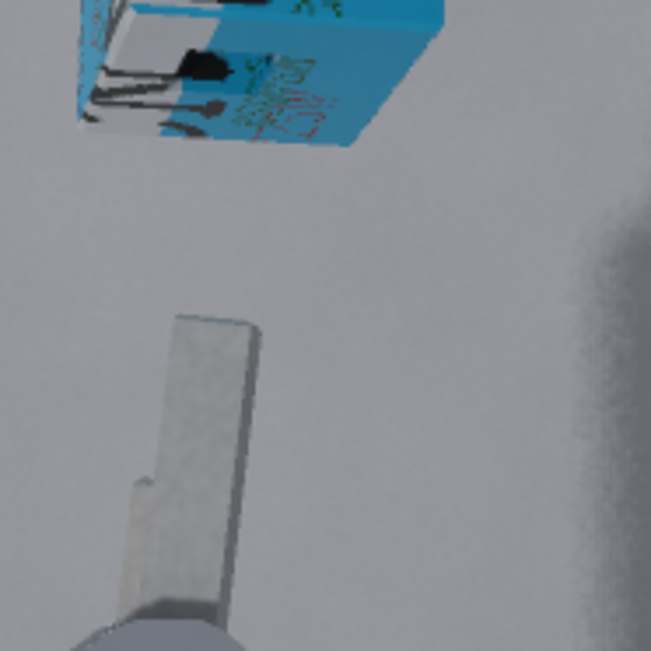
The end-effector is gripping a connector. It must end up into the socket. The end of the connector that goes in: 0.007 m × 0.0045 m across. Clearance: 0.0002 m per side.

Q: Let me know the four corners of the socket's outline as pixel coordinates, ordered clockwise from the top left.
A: [187, 49], [281, 55], [256, 95], [166, 90]

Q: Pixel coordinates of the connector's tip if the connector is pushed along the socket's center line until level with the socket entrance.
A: [222, 170]

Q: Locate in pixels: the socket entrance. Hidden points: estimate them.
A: [222, 73]

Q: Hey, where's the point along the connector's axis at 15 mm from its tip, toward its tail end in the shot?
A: [187, 581]

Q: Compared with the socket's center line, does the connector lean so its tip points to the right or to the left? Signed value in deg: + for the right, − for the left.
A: 6

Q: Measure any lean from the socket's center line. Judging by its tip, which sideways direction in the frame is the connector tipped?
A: Right

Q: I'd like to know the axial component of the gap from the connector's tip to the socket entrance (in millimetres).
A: 9.1 mm

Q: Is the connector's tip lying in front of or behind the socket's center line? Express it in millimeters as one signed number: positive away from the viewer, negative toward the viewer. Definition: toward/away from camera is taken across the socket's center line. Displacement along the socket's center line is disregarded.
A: 19.5

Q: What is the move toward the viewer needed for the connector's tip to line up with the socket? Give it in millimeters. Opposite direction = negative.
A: 19.5

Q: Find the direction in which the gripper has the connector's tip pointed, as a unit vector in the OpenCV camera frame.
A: [0.10, -0.98, 0.19]

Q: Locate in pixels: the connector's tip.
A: [219, 320]

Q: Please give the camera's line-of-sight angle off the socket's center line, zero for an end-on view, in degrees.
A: 73°

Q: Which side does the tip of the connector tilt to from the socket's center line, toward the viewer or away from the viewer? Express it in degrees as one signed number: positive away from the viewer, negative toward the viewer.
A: -10

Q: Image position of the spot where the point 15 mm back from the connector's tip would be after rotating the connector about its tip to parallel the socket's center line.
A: [214, 580]

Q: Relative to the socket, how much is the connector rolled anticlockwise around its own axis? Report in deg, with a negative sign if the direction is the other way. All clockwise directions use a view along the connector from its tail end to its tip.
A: 15

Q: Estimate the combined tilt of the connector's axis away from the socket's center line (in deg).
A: 11°
